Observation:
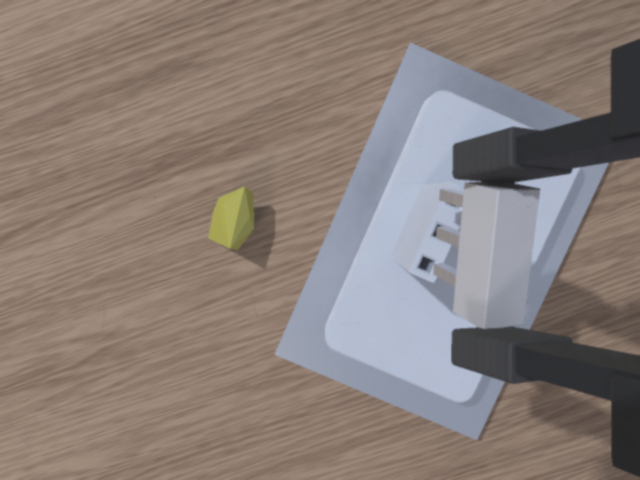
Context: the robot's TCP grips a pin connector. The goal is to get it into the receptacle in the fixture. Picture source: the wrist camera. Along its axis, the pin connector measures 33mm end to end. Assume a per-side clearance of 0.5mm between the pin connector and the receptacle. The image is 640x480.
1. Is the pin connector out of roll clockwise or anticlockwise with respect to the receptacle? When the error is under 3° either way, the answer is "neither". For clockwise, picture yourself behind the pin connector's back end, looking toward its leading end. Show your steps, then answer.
Across its leading end, its midline runs from [438, 274] to [444, 188]
Matched to the receptacle, that would run from [423, 271] to [460, 191]
So it's rolled about 24° anticlockwise
Answer: Anticlockwise
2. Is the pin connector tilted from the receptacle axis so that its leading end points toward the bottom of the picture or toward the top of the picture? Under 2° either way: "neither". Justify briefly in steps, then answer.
Leading end at [441, 232]
30 mm back along its center line: [504, 258]
If it were straight, that would be at [468, 239]
The difference has a component of 18.9 px toward the bottom of the picture
At about 3.85 px/mm, that's 18.9 / 3.85 = 4.9 mm
Its back end leans asin(4.9 / 30) = 9° that way, so its leading end points toward the top of the picture
Answer: Up
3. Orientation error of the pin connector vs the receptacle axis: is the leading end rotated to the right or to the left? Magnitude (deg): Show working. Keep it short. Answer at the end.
Leading end at [441, 232]
30 mm back along its center line: [504, 258]
If it were straight, that would be at [468, 239]
The difference has a component of 38.6 px to the right
At about 3.87 px/mm, that's 38.6 / 3.87 = 10.0 mm
Its back end leans asin(10.0 / 30) = 19° that way, so its leading end points to the left
Answer: Left, 19°
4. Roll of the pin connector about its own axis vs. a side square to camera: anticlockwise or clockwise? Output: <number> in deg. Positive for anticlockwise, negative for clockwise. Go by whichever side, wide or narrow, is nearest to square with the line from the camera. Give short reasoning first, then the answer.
Across its leading end, its midline runs from [438, 274] to [444, 188]
Square to the camera, that would run from [423, 272] to [459, 191]
So it's rolled about 22° anticlockwise
Answer: 22
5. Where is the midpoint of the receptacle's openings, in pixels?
[441, 232]
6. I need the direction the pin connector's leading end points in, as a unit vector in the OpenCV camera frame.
[-0.33, -0.24, 0.91]
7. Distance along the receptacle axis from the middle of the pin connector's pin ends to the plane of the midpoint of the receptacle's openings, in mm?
Can't tell exactly when looking along the axis: about 1 to 20 mm. A look from the side would help.
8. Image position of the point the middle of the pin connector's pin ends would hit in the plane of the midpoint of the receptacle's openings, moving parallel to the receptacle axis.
[433, 229]
